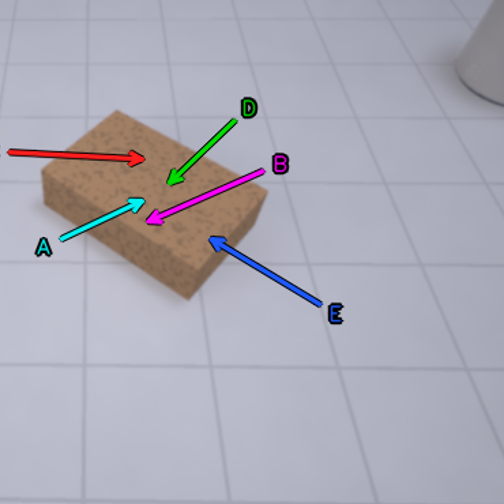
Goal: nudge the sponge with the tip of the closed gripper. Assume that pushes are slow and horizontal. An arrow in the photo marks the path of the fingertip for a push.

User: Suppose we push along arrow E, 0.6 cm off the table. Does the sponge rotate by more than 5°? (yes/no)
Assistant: no
